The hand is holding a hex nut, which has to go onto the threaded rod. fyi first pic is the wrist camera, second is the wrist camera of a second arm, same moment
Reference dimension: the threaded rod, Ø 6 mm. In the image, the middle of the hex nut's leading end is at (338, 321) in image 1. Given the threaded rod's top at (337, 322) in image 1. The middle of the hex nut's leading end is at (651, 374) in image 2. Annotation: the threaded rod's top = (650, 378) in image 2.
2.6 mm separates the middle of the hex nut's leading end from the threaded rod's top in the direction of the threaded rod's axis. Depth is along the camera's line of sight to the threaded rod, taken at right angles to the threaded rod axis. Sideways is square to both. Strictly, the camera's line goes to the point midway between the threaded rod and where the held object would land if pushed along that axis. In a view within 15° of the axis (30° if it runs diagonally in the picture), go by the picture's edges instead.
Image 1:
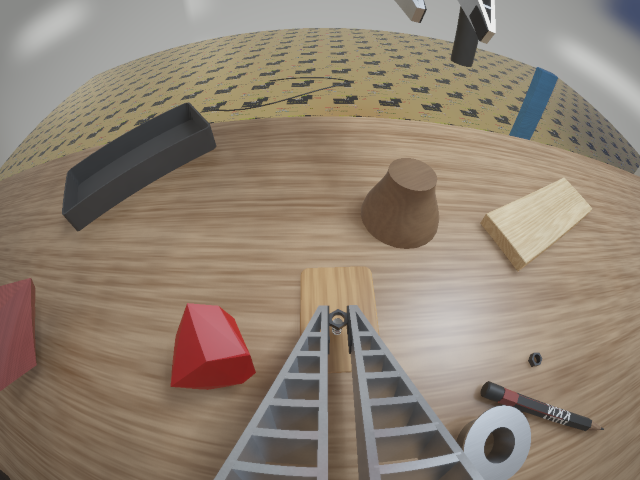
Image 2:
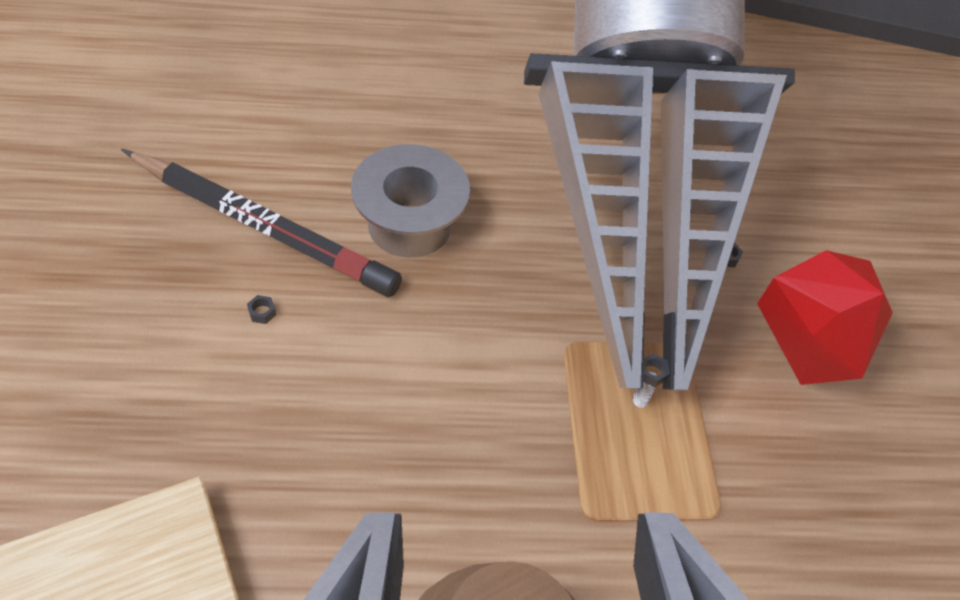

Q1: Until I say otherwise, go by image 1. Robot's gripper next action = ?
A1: It's lined up and straight, so slide it straight on.
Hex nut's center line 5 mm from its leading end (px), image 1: (338, 318)
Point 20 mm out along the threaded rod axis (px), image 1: (339, 310)
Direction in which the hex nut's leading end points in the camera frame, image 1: [0.00, 0.57, 0.82]
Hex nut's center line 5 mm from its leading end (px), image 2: (655, 366)
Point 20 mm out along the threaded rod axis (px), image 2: (663, 347)
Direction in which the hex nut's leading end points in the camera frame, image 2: [-0.08, 0.58, 0.81]
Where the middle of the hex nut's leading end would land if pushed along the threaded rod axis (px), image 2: (650, 378)
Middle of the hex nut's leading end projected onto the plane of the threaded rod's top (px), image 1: (337, 322)
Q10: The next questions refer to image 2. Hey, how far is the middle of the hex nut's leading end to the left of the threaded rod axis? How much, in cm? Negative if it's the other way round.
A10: 0.00
